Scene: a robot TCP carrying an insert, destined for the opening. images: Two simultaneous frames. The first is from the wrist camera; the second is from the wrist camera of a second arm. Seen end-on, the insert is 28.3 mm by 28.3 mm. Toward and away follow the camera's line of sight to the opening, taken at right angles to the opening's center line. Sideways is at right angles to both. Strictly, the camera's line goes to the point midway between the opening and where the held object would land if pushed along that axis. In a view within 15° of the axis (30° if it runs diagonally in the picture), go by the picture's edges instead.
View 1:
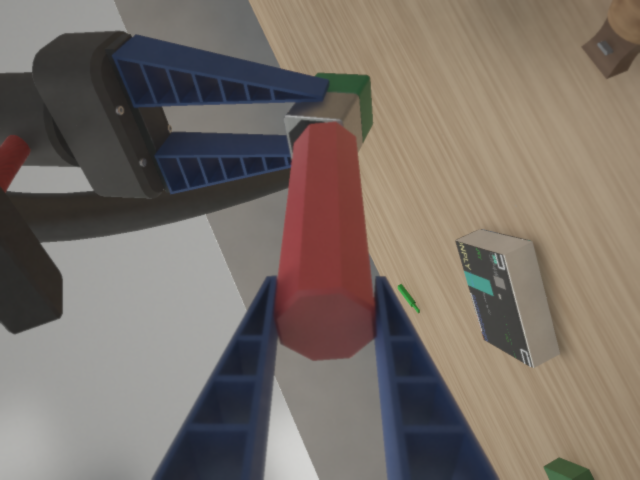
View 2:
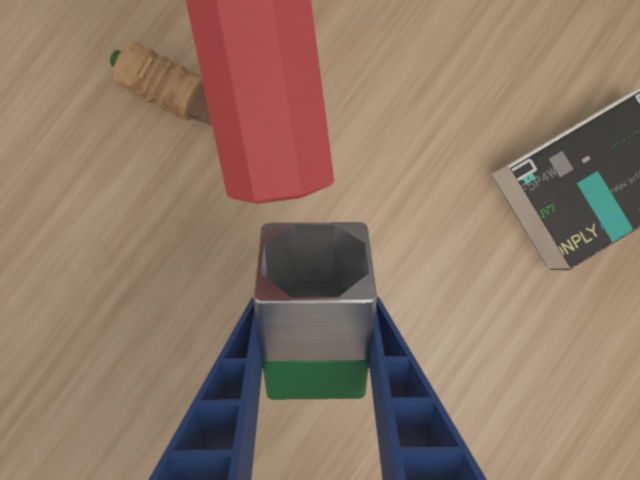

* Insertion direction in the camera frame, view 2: [0.00, 0.75, 0.67]
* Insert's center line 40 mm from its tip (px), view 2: (255, 29)
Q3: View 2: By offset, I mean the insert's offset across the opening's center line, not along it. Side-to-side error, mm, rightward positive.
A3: -8 mm
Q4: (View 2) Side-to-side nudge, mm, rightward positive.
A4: 8 mm
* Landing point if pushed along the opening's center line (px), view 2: (285, 230)
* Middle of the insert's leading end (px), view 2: (282, 187)
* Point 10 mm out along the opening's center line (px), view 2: (314, 230)
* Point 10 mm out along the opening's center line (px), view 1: (309, 157)
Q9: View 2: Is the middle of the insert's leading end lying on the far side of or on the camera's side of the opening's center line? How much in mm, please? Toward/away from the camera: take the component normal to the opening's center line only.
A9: Far side, 12 mm
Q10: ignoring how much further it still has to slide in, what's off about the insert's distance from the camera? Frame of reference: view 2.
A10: it's too far
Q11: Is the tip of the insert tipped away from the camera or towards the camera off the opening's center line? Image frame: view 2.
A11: Towards
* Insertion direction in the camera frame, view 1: [0.34, -0.68, 0.65]
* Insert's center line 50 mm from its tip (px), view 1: (326, 209)
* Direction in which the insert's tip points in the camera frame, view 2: [0.13, 0.92, 0.36]
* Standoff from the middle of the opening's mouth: 15 mm
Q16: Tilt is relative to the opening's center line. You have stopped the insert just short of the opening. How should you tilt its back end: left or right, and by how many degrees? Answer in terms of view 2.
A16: Right, 7°
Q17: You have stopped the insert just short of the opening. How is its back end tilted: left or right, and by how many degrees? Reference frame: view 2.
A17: Left, 7°
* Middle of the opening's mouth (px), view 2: (314, 258)
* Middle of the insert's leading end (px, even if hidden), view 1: (326, 150)
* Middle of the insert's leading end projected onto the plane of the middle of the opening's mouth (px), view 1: (337, 132)
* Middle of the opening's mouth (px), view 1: (316, 145)
